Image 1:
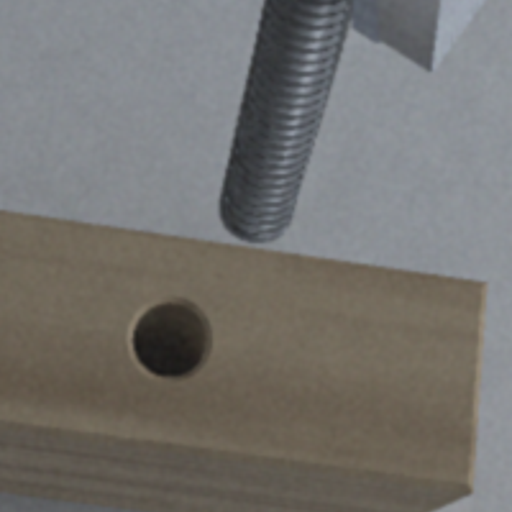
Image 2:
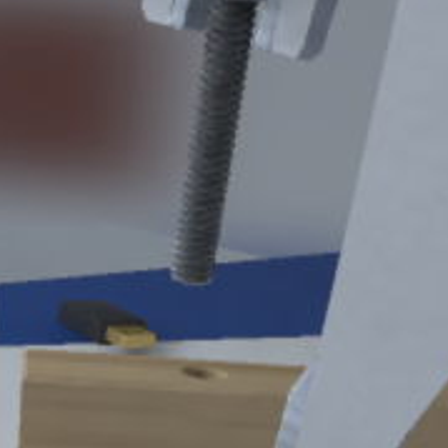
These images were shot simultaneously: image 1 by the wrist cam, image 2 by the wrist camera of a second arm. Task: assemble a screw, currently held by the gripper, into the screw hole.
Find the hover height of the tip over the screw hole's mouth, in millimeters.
15.5

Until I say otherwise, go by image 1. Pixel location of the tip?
(254, 212)

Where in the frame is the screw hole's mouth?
(170, 338)

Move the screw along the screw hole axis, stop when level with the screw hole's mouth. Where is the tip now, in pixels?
(233, 258)

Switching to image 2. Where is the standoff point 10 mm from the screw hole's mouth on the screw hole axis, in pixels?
(211, 306)

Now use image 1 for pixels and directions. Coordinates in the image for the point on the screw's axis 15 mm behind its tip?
(283, 101)

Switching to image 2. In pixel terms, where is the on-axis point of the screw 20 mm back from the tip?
(213, 137)

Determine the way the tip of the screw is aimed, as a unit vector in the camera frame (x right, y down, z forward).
[-0.10, 0.82, 0.56]

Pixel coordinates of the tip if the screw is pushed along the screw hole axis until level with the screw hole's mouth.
(180, 384)

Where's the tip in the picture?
(191, 276)

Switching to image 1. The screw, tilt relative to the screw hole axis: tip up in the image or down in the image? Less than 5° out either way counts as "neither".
down

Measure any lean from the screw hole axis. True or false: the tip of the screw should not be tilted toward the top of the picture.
False

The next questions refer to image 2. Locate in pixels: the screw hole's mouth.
(204, 372)

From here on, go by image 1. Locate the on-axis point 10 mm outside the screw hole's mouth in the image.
(179, 314)

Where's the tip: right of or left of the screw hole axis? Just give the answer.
right

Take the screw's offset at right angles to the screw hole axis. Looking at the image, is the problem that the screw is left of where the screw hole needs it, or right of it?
It's right of it.

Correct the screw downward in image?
Yes

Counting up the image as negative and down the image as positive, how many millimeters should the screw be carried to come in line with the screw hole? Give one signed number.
+7.0 mm

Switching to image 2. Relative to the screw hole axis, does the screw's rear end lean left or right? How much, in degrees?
3.1° right

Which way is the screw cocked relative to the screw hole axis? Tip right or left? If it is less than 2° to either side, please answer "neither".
left
